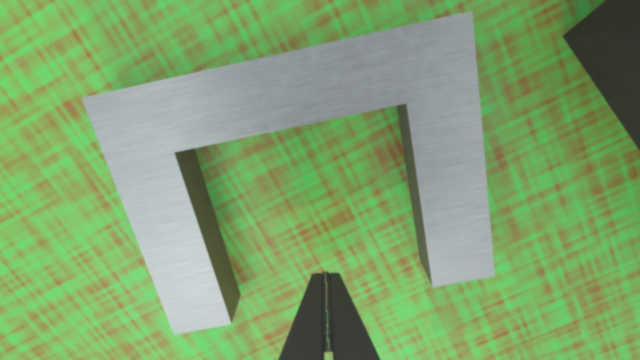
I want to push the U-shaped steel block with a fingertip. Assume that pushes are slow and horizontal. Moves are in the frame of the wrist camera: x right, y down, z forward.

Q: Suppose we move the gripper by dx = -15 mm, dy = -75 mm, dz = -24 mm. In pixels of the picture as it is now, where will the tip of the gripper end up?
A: (281, 70)

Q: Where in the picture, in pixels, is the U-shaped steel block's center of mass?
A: (298, 158)

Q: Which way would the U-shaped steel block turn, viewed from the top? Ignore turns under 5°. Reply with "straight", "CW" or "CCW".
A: straight
